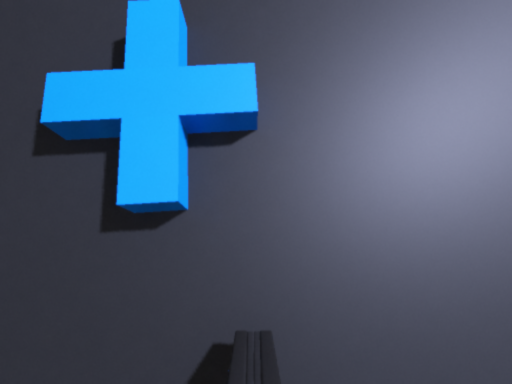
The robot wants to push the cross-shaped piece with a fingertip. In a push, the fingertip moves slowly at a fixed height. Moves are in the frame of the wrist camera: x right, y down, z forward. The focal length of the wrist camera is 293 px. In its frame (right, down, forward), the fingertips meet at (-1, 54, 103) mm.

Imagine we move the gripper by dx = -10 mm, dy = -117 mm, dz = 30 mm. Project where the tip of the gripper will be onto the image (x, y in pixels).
(231, 54)

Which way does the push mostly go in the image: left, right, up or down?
up

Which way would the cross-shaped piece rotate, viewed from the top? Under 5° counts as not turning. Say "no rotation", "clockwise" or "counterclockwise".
counterclockwise
